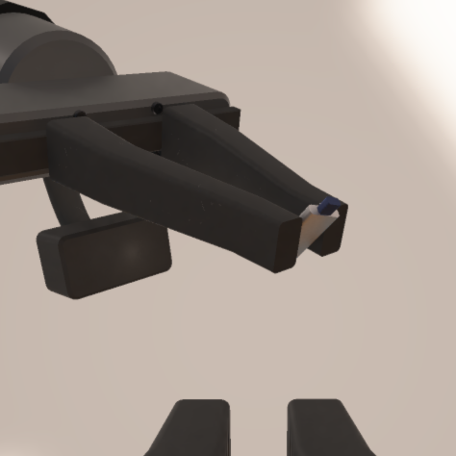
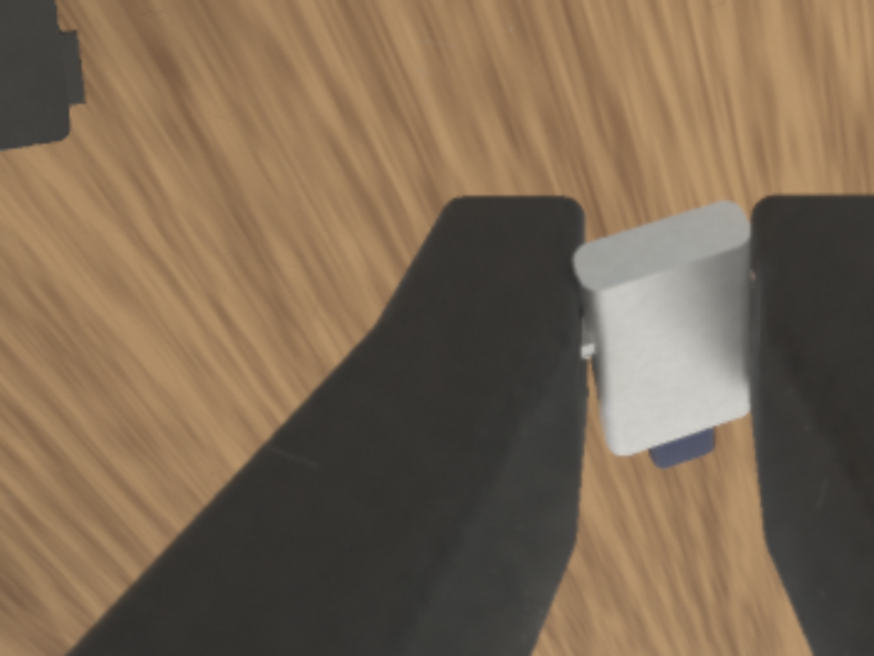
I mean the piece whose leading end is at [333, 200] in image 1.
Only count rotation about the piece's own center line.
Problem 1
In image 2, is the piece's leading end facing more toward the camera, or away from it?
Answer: Away

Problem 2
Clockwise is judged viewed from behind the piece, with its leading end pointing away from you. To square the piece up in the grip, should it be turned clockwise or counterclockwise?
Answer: Clockwise

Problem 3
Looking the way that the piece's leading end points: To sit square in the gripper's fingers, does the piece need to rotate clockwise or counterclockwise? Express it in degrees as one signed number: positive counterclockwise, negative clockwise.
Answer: -19

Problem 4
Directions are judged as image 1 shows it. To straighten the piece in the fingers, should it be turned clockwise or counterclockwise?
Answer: Counterclockwise
